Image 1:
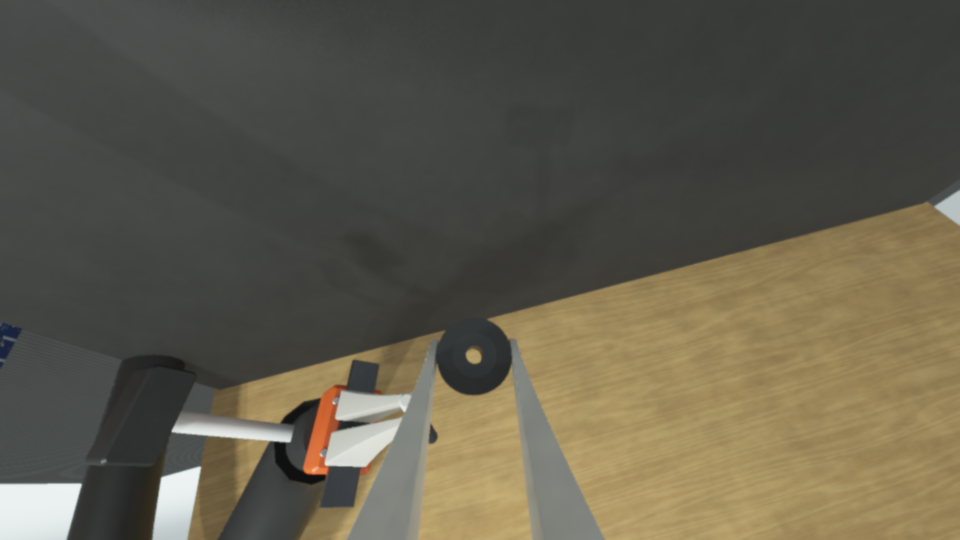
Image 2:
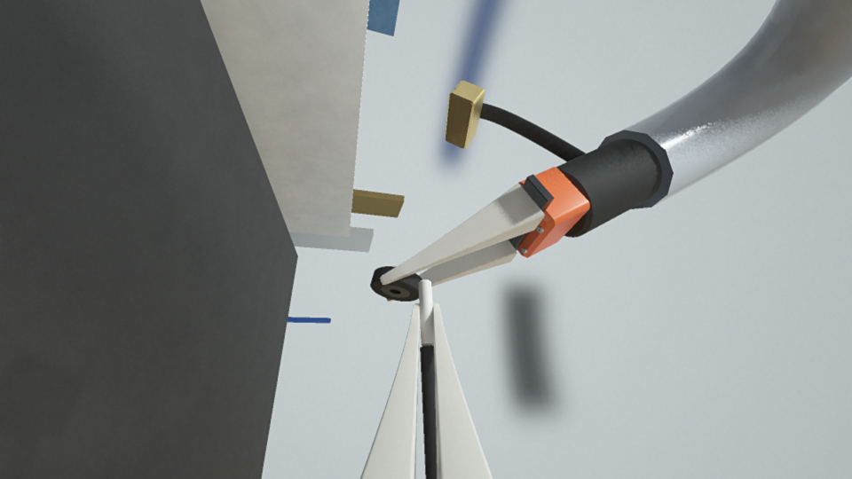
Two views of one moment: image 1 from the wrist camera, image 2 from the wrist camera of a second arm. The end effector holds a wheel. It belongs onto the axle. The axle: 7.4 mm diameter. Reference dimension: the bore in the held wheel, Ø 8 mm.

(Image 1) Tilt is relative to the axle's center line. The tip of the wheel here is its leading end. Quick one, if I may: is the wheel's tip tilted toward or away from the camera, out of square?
Away

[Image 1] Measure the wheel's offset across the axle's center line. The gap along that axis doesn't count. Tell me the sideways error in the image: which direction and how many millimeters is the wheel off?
Right, 35.2 mm

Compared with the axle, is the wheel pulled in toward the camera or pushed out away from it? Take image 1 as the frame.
Pushed out

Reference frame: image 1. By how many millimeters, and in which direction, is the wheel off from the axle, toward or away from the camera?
7.9 mm away from the camera

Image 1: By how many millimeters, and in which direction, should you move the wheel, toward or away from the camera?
7.9 mm toward the camera
